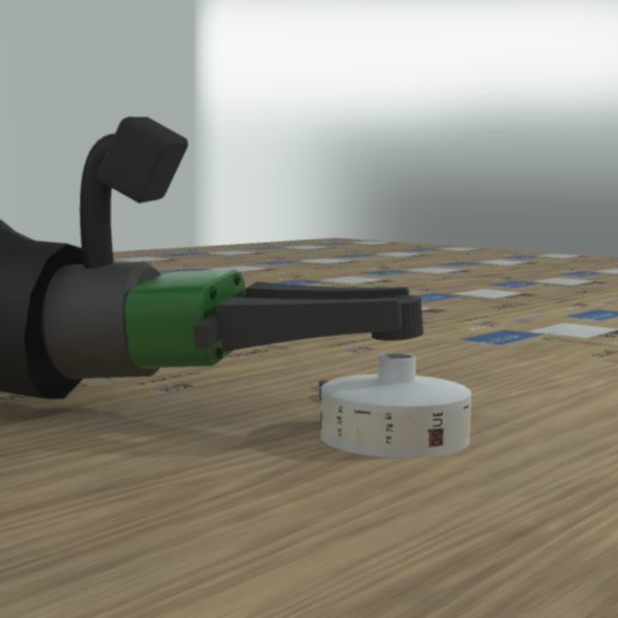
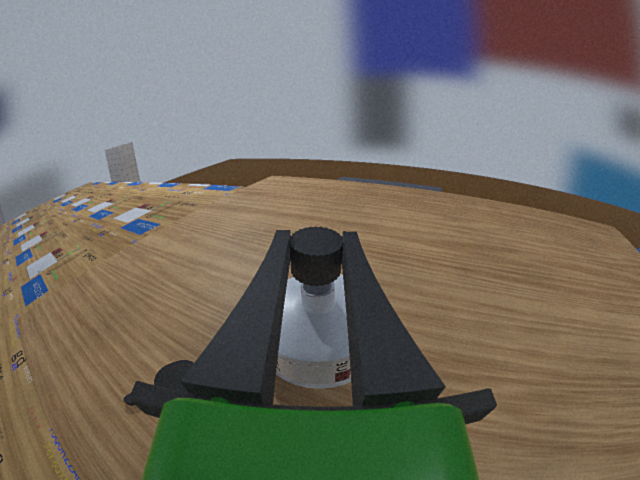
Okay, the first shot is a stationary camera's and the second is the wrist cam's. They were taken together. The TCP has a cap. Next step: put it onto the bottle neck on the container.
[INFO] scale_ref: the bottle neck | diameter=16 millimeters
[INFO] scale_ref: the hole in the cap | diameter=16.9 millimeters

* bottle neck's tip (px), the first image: [396, 356]
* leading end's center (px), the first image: [397, 335]
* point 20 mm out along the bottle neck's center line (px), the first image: [398, 309]
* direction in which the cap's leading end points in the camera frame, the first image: [0.09, 0.98, 0.18]
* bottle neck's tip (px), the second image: [317, 285]
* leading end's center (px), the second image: [315, 269]
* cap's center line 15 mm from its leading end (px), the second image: [316, 240]
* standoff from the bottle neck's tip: 9.0 mm
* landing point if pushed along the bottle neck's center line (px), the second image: [317, 285]
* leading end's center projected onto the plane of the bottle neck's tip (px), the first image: [396, 356]

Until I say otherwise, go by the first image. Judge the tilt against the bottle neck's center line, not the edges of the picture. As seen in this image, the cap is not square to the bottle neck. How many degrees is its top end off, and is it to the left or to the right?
6 degrees, to the left

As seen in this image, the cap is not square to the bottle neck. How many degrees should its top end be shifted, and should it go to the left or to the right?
6 degrees, to the right

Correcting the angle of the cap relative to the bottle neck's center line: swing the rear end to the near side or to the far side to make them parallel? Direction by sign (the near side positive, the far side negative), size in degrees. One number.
-3

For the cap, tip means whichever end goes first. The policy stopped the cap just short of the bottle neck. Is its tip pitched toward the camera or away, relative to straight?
Its tip is pitched away from the camera.
